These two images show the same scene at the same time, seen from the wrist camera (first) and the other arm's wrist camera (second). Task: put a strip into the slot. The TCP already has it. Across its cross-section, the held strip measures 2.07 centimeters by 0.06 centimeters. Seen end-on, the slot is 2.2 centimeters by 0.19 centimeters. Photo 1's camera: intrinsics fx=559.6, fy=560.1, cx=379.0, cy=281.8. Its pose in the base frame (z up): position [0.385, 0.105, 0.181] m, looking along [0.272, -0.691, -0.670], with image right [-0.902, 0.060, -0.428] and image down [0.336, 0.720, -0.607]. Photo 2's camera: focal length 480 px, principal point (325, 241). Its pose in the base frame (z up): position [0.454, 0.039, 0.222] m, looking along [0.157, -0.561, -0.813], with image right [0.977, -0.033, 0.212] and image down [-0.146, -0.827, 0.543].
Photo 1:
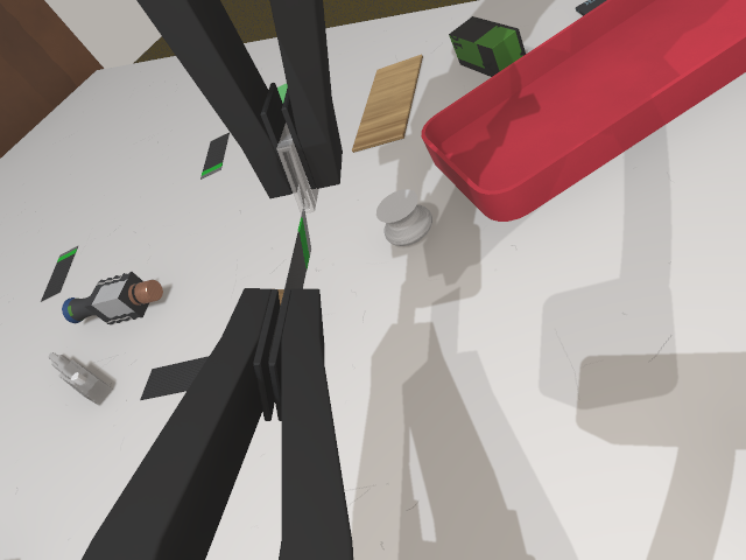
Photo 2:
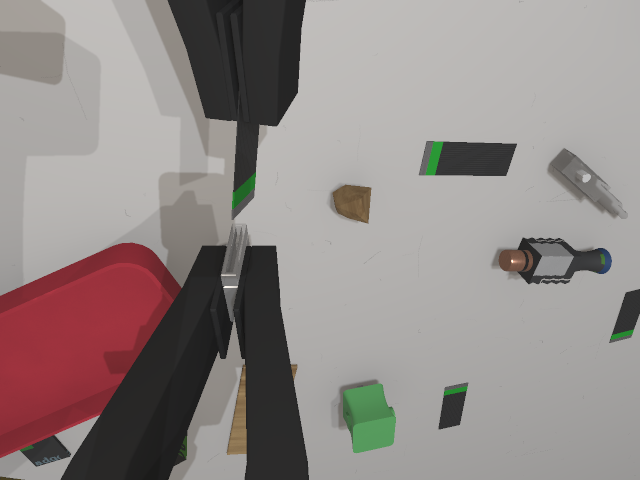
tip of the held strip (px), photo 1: (307, 229)
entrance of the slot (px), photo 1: (296, 182)
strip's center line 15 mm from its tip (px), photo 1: (299, 263)
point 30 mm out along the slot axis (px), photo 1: (283, 231)
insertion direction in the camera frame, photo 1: [0.01, -0.62, 0.79]
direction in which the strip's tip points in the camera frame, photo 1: [0.09, -0.80, 0.59]
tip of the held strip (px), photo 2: (243, 207)
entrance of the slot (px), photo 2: (234, 247)
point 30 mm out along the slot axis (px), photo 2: (220, 171)
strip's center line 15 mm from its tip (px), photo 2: (246, 167)
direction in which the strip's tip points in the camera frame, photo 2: [-0.14, 0.87, 0.48]
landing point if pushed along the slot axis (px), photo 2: (244, 214)
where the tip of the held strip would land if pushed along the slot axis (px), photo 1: (308, 225)

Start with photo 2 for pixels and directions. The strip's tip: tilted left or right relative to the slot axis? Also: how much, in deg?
11° left

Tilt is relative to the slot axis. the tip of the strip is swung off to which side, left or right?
left

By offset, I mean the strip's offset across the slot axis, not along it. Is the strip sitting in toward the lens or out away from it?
out

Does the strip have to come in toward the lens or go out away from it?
in

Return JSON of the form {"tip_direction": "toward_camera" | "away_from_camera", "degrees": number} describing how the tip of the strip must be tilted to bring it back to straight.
{"tip_direction": "away_from_camera", "degrees": 12}

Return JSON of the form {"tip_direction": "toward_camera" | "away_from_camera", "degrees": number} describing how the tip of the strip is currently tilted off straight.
{"tip_direction": "toward_camera", "degrees": 12}

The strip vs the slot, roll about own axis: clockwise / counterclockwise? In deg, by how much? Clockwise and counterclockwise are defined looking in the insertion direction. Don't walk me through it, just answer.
13° clockwise

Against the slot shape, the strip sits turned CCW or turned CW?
CW

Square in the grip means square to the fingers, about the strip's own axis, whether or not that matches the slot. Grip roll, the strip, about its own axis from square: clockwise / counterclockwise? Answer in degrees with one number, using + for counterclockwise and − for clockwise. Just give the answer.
1

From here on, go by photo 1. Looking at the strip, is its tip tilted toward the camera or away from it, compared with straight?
toward

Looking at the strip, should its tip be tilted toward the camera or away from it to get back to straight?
away
